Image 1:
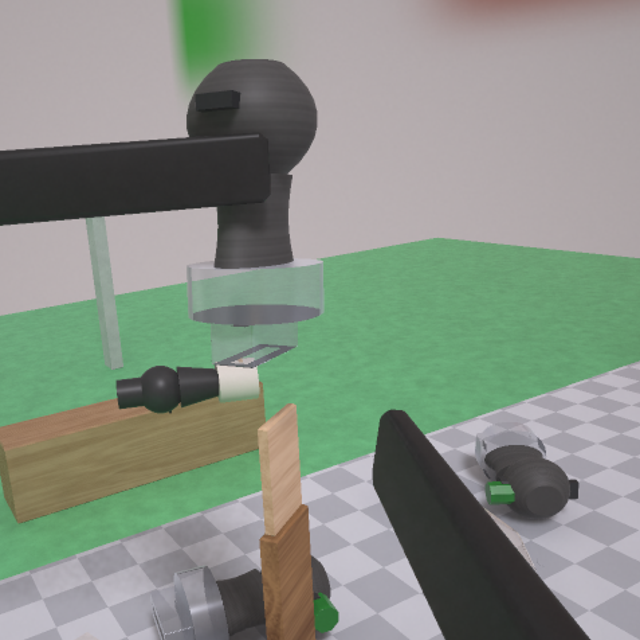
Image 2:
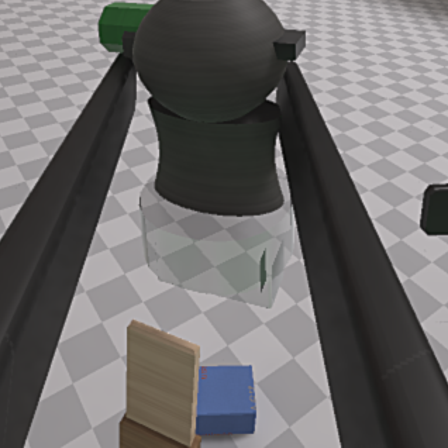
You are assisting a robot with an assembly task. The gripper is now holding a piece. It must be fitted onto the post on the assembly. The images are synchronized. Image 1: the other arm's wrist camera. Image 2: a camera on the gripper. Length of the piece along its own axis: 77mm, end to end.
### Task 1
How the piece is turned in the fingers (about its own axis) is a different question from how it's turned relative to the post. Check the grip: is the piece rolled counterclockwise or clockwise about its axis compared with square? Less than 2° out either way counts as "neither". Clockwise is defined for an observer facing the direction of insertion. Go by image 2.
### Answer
clockwise
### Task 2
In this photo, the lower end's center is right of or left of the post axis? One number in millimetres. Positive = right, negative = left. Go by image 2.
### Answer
15.0
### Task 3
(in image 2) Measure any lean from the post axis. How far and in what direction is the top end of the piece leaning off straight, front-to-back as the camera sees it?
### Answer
3° away from the camera
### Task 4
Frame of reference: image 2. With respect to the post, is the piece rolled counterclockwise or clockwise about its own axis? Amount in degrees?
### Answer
counterclockwise, 1°
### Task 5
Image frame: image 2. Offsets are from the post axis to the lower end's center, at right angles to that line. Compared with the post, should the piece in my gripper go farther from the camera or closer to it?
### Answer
It should go farther from the camera.
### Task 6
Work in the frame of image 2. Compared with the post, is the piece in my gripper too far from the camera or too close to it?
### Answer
It's too close to the camera.
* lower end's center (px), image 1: x=257, y=355
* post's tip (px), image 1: x=277, y=414
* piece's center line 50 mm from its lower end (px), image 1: x=253, y=173
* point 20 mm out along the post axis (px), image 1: x=273, y=353
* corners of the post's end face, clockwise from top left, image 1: x=260, y=426, x=288, y=403, x=292, y=403, x=265, y=427
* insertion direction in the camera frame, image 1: [0.08, 0.96, 0.27]
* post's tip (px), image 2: x=163, y=334
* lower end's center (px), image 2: x=221, y=277
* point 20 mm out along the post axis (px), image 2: x=164, y=277
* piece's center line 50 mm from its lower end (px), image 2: x=213, y=102
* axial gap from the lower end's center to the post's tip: 24.3 mm
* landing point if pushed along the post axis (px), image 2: x=216, y=347
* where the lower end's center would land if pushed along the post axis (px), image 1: x=262, y=434
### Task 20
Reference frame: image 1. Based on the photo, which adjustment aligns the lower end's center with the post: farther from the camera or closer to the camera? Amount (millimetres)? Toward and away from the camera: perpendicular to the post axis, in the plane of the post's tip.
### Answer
farther, 14.8 mm
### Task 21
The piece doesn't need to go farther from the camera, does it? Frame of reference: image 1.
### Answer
Yes, it does.
